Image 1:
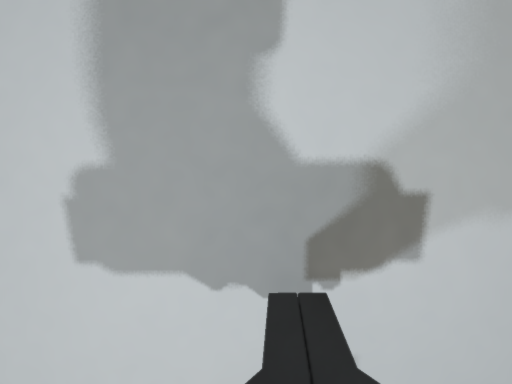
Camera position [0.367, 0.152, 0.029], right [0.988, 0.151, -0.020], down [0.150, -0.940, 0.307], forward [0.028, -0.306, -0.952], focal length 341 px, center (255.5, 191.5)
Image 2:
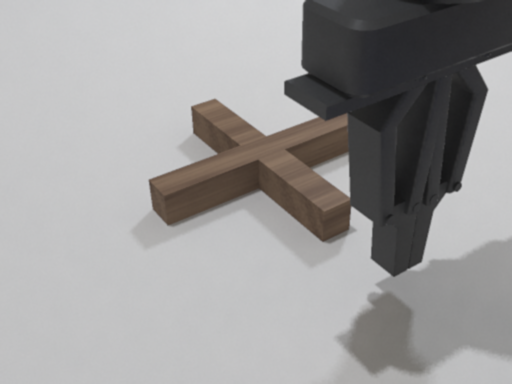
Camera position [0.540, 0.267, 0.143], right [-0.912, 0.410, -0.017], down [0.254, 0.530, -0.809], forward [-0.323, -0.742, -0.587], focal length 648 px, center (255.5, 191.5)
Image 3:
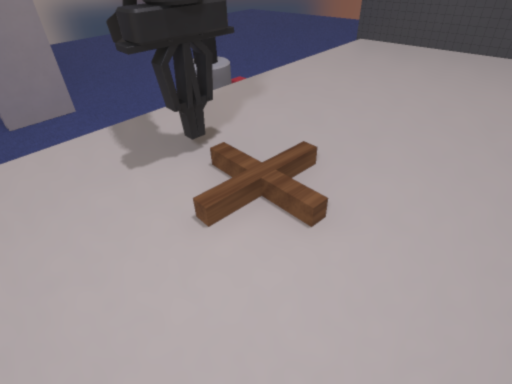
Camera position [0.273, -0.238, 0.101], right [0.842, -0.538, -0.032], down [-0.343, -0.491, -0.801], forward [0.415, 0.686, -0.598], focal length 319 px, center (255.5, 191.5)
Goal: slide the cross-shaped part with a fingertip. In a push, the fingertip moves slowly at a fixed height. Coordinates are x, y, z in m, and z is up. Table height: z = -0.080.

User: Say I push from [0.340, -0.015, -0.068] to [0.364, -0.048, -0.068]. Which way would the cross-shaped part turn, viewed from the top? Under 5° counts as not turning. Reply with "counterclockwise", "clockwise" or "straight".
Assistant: counterclockwise
